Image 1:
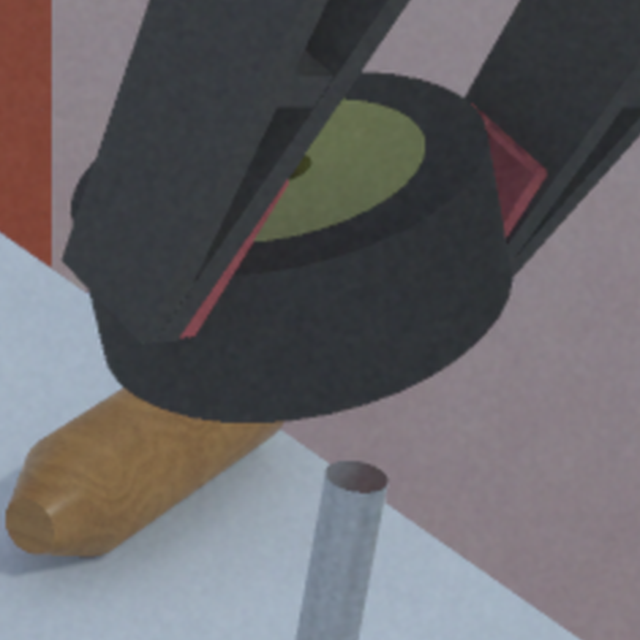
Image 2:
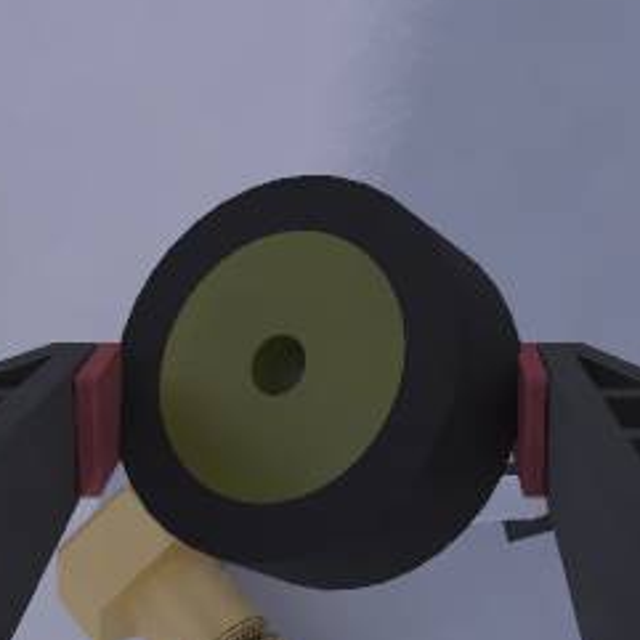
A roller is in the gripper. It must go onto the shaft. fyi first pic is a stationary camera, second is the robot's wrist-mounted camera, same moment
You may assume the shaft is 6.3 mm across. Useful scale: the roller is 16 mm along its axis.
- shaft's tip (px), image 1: x=356, y=476
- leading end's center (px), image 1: x=309, y=312
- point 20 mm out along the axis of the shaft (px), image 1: x=389, y=294
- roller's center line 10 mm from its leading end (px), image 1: x=290, y=225
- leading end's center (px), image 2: x=354, y=405
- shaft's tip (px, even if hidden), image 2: x=367, y=499
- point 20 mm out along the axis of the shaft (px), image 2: x=323, y=500
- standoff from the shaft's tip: 13 mm
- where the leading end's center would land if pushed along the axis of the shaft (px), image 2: x=381, y=411
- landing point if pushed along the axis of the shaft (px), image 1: x=288, y=428

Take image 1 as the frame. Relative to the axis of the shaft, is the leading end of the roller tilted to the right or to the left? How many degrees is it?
19° right

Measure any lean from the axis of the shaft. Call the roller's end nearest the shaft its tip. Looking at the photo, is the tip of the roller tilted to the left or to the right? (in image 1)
To the right.

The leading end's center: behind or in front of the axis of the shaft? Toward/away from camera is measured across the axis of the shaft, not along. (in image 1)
behind

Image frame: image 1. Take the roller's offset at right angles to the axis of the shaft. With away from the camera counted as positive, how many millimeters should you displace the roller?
-7 mm

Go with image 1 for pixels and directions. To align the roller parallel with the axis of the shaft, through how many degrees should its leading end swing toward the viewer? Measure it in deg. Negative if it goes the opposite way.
5

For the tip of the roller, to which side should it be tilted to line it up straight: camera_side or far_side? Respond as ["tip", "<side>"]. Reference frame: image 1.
["tip", "camera_side"]

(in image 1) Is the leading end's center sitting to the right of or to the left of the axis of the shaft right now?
left

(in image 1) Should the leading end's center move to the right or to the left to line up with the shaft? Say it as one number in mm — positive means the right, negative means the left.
7

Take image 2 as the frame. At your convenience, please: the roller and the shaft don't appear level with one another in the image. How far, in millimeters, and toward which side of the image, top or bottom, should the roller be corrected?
Toward the bottom, 10 mm

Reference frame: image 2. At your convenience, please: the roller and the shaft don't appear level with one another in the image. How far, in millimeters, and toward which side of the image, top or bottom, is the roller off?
Toward the top, 10 mm

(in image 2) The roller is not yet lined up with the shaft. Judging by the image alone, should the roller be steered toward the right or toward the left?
Toward the left
